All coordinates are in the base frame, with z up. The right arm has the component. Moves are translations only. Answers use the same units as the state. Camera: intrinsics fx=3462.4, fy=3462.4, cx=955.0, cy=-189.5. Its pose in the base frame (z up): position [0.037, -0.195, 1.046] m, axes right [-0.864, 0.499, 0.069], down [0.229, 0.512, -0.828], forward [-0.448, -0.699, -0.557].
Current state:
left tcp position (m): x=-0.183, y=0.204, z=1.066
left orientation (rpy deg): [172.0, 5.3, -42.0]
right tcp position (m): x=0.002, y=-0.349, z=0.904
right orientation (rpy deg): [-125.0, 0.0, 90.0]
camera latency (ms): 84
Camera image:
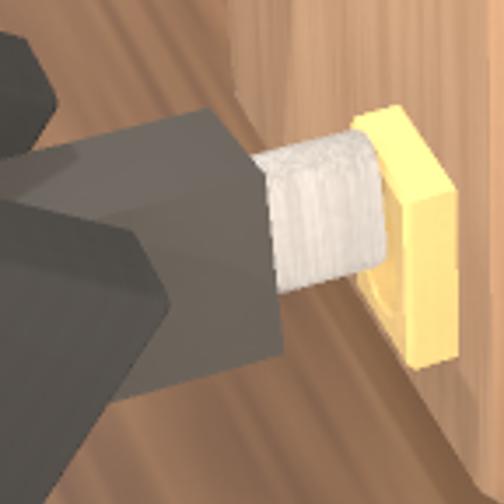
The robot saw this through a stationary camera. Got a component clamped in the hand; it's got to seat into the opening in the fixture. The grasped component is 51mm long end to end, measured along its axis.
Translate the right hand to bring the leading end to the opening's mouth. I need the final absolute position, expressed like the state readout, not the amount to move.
x=0.002, y=-0.349, z=0.900
